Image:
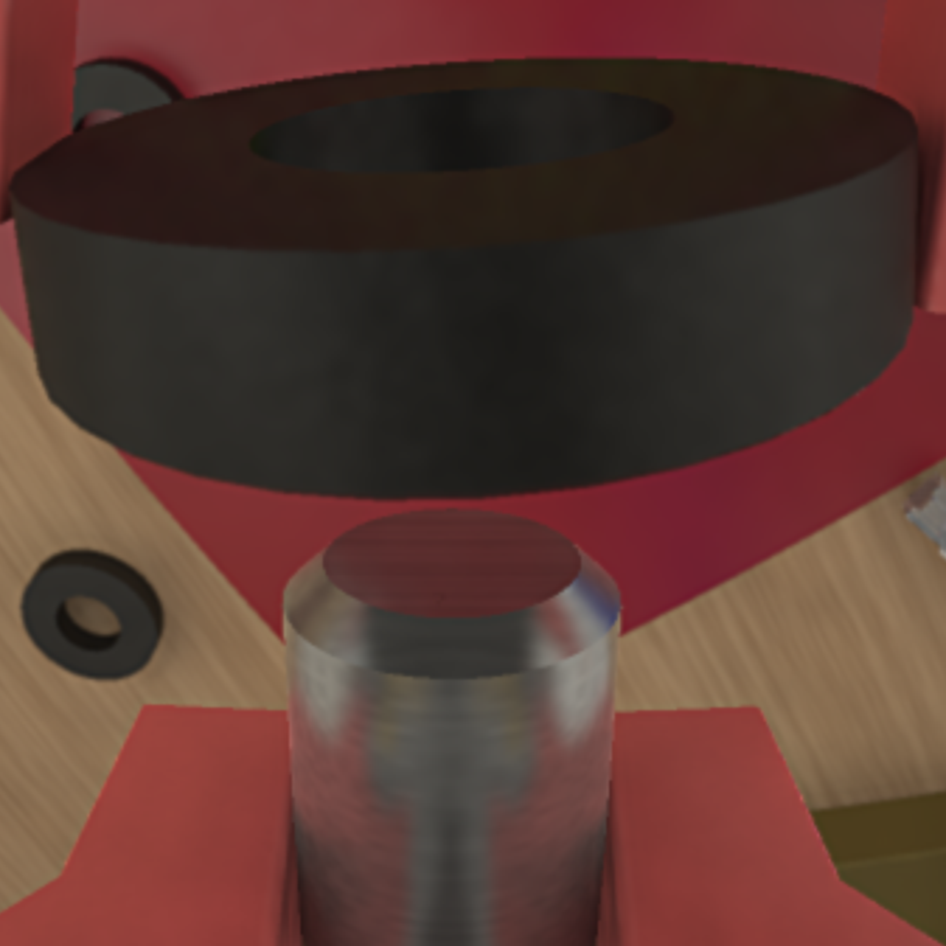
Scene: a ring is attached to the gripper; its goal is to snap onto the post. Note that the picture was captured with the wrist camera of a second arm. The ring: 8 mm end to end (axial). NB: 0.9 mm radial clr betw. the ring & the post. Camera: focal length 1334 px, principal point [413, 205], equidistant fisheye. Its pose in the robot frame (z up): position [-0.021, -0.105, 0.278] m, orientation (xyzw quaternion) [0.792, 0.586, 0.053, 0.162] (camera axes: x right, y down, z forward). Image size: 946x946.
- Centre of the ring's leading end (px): [473, 306]
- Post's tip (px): [452, 558]
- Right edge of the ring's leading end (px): [891, 277]
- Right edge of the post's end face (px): [581, 558]
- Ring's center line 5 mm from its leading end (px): [466, 197]
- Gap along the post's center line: 13 mm
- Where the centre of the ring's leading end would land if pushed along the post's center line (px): [471, 571]
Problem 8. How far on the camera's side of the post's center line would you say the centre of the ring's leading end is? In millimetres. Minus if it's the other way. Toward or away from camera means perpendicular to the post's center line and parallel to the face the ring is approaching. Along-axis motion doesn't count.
1
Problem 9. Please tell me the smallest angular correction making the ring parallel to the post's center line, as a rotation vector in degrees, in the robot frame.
[-1, -4, -3]
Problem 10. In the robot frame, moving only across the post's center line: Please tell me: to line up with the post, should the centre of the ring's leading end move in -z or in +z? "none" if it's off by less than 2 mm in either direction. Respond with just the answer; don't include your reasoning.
none
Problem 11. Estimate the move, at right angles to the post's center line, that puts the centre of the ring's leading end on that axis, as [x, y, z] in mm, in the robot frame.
[-0.1, -1.0, -1.4]
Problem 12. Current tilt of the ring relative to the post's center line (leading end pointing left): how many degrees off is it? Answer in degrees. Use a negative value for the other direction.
-3.7
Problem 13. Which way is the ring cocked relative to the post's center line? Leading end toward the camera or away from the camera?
Away
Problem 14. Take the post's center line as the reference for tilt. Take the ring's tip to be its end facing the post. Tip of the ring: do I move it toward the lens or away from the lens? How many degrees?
Toward the lens, 4.2°
